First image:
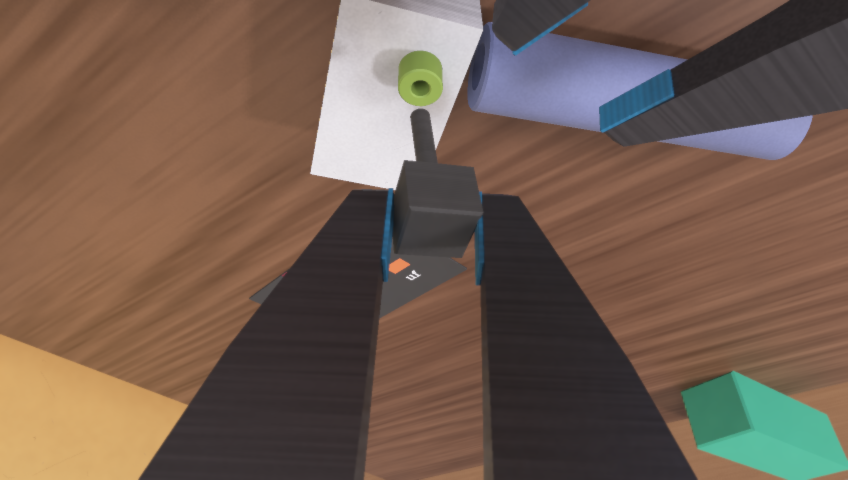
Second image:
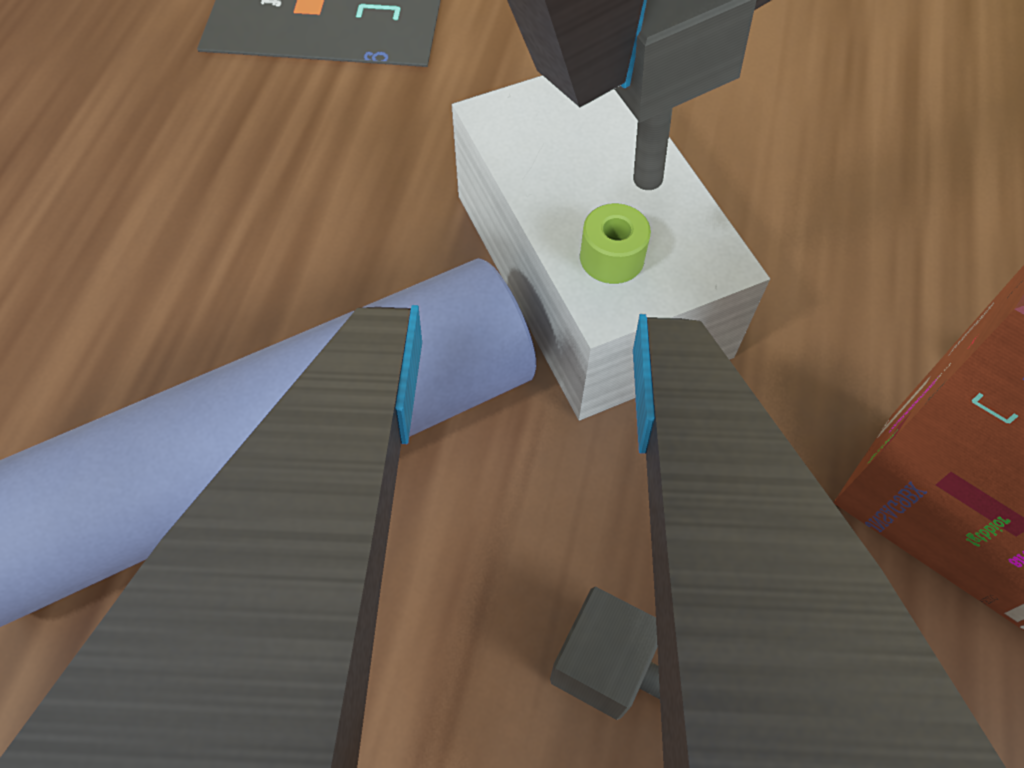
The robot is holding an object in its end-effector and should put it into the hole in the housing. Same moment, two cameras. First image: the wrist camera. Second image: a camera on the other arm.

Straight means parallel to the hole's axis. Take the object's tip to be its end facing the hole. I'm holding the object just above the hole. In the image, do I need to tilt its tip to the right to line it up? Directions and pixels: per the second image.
No
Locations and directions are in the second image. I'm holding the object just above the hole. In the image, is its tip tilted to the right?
Yes
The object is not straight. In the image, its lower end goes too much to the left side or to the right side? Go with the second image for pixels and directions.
right
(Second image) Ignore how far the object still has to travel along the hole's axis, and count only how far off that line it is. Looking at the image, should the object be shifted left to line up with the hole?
Yes
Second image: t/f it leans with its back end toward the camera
true
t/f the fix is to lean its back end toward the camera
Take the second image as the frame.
false
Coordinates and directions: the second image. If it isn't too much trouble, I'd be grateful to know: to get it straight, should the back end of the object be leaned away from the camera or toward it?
Away
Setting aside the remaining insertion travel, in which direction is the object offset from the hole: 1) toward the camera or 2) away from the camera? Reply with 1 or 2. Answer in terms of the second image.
1
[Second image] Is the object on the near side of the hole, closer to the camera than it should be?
Yes
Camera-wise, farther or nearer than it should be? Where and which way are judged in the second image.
Nearer
